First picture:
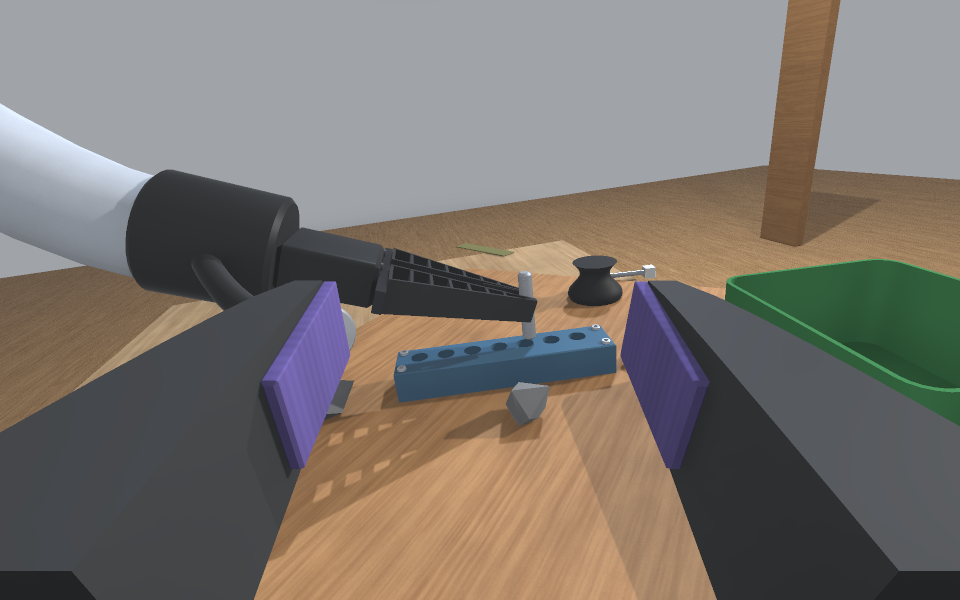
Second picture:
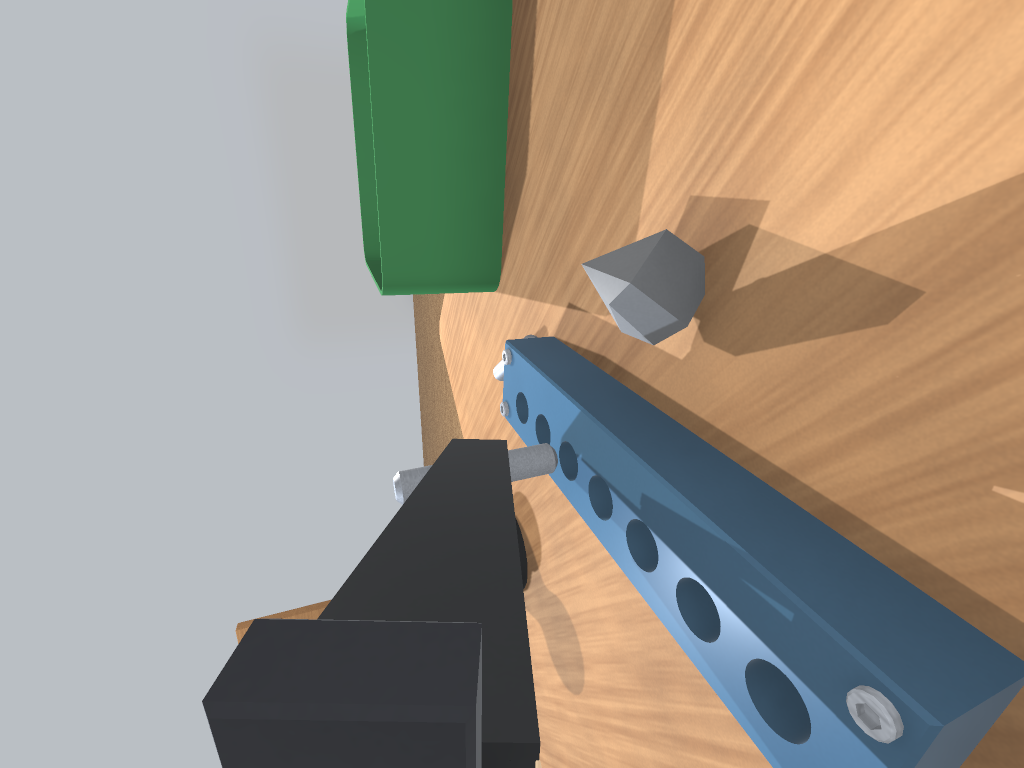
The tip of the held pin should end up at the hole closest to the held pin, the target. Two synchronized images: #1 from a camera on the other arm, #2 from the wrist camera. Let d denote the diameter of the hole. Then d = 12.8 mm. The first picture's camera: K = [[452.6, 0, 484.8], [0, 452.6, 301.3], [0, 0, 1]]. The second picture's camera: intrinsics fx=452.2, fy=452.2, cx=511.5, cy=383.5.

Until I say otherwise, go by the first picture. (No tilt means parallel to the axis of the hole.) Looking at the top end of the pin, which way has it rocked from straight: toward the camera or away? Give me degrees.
Away from the camera, 2°
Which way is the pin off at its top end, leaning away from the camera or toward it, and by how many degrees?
Away from the camera, 2°
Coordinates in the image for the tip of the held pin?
(529, 338)
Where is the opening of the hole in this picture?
(524, 343)
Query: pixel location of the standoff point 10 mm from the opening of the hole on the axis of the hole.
(523, 330)
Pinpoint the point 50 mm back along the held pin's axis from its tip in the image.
(524, 272)
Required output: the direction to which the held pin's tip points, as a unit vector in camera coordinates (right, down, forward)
[0.10, 0.94, 0.33]
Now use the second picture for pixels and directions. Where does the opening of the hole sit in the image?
(568, 461)
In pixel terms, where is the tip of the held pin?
(553, 457)
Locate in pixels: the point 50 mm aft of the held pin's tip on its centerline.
(396, 489)
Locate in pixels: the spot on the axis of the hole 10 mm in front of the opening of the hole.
(539, 466)
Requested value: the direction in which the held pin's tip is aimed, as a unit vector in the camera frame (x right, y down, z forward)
[0.93, -0.13, 0.33]
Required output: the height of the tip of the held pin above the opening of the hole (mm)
3.4 mm
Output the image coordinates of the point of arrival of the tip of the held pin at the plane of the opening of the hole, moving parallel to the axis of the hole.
(562, 455)
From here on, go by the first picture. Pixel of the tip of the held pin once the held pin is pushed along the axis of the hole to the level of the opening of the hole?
(529, 342)
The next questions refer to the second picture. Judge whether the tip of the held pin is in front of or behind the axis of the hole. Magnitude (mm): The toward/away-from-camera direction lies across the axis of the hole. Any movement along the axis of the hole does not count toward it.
behind, 3.0 mm
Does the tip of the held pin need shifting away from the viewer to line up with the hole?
no
